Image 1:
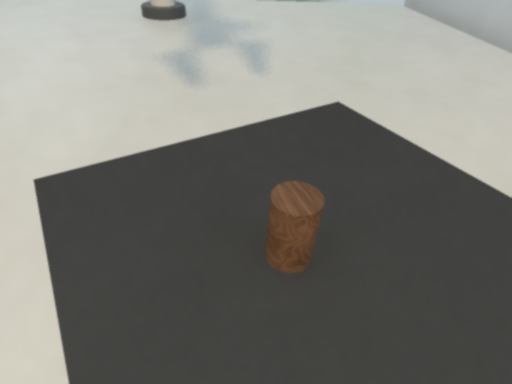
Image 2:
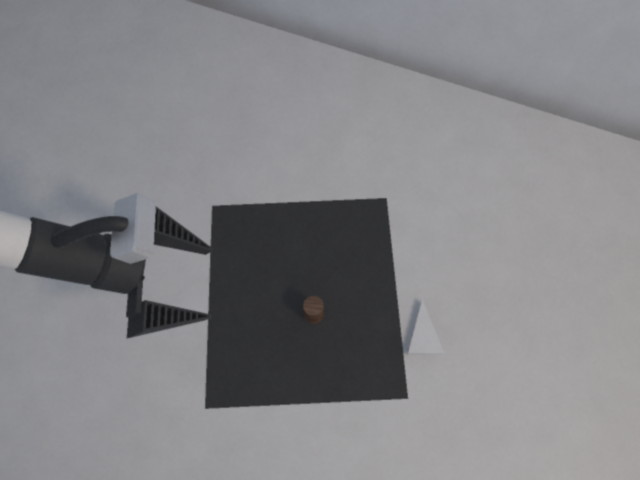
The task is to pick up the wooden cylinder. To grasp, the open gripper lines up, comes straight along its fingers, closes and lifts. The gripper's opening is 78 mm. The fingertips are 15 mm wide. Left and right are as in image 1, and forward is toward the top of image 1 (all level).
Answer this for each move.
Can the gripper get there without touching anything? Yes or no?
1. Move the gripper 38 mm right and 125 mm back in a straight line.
Yes
